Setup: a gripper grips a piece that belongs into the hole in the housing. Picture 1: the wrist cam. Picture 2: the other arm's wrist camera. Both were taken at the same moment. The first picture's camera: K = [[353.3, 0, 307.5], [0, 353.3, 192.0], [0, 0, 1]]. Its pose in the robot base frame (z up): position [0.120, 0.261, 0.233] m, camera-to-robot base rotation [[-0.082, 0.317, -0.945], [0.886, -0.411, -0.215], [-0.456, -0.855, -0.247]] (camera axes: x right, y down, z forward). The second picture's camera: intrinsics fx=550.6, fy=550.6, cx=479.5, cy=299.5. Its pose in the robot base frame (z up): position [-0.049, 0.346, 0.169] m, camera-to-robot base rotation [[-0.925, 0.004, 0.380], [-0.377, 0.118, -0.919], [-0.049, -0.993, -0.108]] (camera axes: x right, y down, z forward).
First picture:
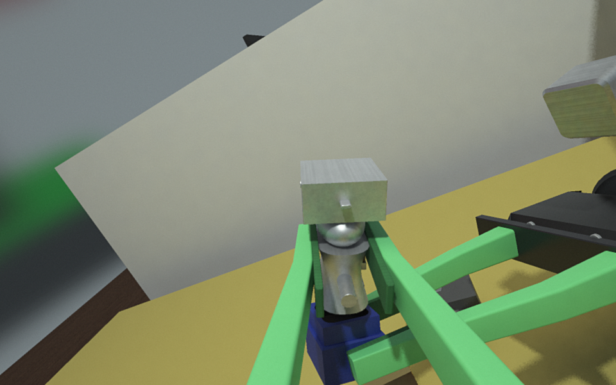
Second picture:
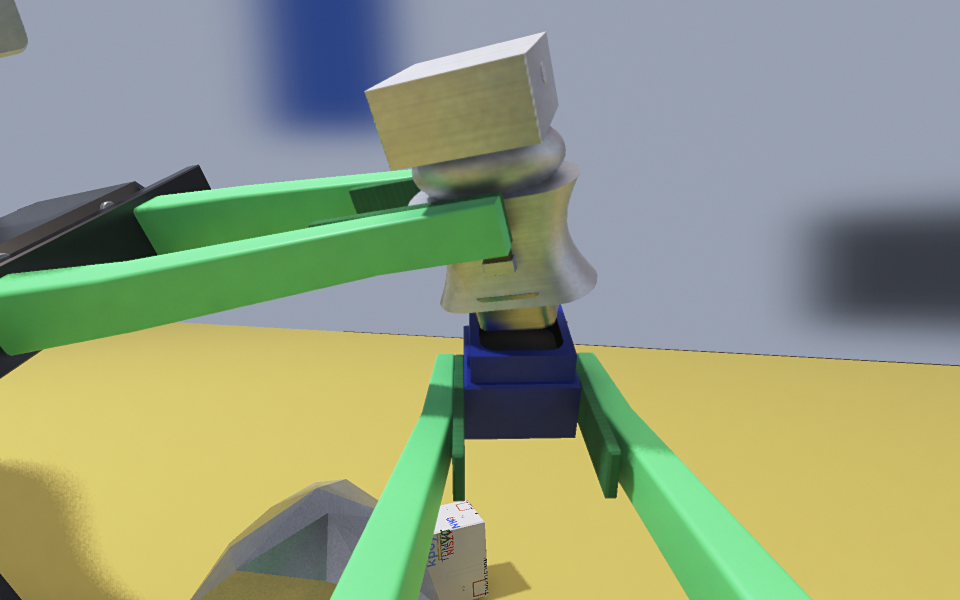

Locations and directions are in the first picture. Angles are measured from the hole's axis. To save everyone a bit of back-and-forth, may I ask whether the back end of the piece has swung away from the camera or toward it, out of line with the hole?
Toward
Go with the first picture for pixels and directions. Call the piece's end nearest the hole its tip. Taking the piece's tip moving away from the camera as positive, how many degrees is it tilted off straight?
14°
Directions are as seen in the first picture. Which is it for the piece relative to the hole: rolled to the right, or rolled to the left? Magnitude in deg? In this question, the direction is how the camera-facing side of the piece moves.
15° left
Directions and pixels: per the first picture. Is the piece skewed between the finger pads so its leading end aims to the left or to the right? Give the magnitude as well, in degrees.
0°
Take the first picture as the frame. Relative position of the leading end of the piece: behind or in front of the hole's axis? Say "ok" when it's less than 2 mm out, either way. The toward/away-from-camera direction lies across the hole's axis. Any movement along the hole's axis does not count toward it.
ok
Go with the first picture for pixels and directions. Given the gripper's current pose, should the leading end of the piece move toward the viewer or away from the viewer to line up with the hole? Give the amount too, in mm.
0.6 mm toward
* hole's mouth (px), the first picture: [340, 309]
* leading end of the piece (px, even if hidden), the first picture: [340, 297]
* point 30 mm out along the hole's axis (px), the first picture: [334, 240]
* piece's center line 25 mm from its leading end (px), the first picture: [340, 244]
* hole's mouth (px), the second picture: [519, 327]
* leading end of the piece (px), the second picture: [522, 310]
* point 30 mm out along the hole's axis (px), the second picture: [525, 209]
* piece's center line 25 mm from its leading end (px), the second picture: [498, 212]
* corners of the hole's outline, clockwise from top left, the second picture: [477, 307], [553, 306], [566, 350], [480, 351]
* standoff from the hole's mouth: 5.1 mm
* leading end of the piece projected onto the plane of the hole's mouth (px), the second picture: [521, 328]
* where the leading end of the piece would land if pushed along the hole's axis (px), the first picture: [341, 308]
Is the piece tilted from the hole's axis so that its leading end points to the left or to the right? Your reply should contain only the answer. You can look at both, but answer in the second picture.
right
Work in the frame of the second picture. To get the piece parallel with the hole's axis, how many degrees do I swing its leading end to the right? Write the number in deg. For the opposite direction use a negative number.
-14
